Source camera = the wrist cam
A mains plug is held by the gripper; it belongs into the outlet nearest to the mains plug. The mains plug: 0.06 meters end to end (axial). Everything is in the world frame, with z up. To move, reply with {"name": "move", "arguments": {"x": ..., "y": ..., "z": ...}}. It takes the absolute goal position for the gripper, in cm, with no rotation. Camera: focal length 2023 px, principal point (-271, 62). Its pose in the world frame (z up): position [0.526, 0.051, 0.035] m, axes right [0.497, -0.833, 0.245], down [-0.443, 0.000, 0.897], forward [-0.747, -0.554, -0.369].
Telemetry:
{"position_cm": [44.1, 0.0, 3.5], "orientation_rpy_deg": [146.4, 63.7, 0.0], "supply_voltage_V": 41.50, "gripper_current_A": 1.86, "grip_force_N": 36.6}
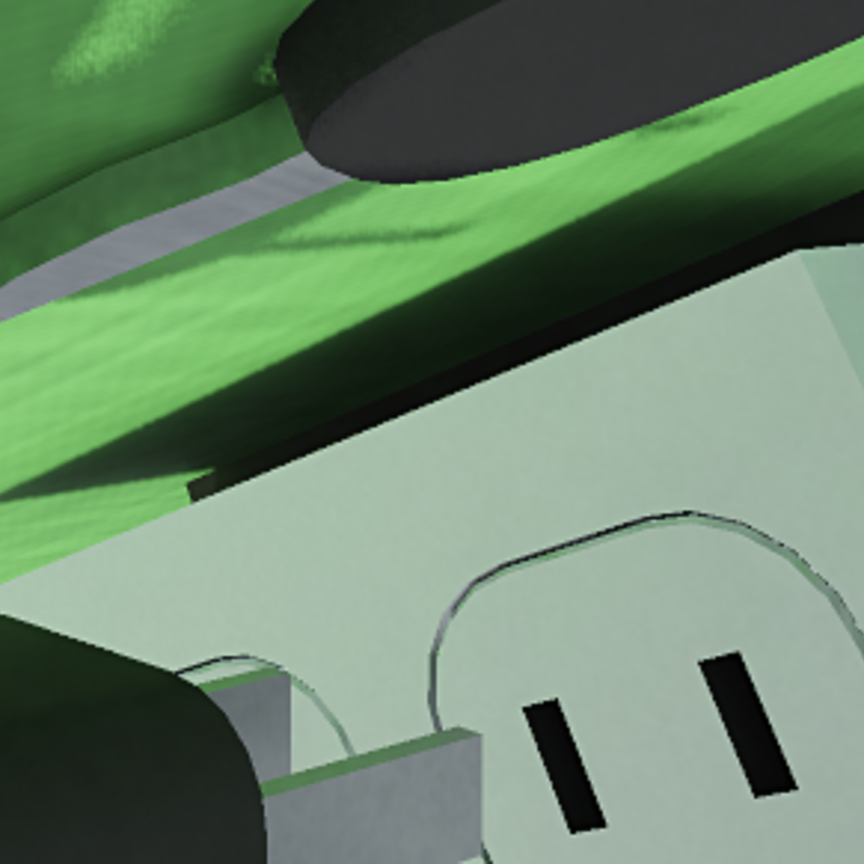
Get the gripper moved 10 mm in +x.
{"name": "move", "arguments": {"x": 45.1, "y": 0.0, "z": 3.5}}
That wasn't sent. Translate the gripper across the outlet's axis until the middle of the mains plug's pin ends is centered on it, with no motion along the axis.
{"name": "move", "arguments": {"x": 44.5, "y": 0.0, "z": 3.9}}
